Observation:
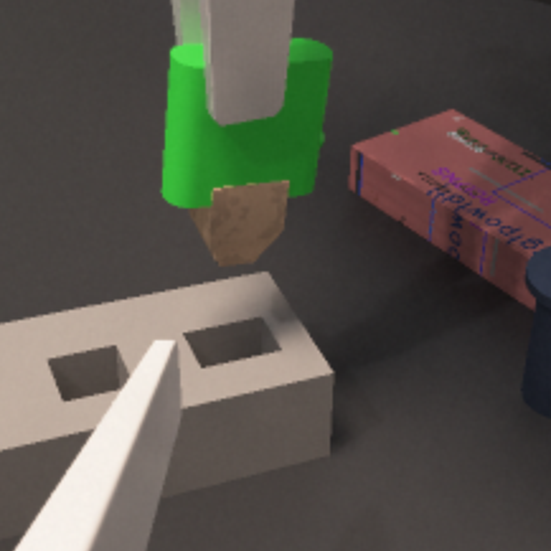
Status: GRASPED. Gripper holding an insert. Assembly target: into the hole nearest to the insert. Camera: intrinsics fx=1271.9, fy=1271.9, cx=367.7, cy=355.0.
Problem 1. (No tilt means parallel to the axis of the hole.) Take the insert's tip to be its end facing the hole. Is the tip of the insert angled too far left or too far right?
Too far left

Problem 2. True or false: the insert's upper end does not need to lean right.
true
